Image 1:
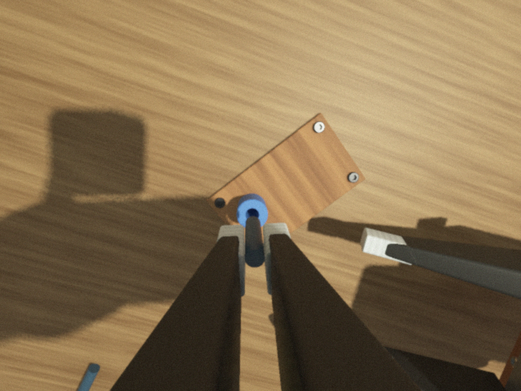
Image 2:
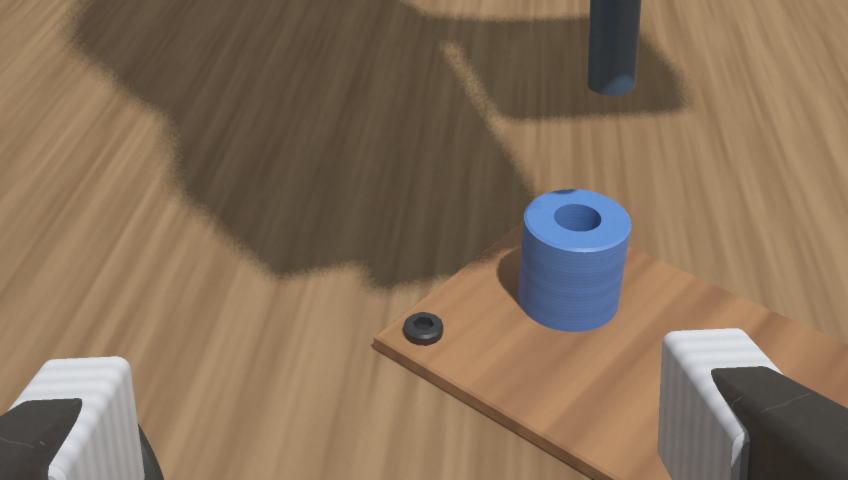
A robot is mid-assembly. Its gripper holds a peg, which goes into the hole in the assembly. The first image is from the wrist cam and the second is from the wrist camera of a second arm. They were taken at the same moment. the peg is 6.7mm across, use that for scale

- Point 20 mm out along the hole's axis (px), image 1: (252, 227)
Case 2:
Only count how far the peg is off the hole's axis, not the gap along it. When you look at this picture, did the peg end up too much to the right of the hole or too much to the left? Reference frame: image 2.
right
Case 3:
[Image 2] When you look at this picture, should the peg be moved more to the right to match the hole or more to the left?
left
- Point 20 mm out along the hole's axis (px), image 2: (591, 101)
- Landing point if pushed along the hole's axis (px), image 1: (252, 209)
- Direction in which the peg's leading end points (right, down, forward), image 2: [0.07, 0.78, 0.62]
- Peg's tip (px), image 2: (611, 83)
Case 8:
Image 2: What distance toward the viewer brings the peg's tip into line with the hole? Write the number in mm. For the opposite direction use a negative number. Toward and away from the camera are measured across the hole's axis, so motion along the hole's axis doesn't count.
1.1
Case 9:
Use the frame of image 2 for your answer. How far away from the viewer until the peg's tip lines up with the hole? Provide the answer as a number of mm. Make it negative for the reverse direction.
-1.1
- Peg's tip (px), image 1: (252, 223)
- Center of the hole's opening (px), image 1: (252, 214)
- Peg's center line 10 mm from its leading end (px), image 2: (614, 16)
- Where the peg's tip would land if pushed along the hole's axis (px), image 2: (594, 215)
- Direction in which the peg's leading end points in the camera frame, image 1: [-0.05, -0.28, 0.96]
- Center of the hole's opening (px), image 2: (577, 217)
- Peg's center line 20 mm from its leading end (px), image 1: (254, 244)
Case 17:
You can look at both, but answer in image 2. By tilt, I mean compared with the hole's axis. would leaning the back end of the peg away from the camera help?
yes
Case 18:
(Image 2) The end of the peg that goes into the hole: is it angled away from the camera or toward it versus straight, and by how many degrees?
Away from the camera, 2°
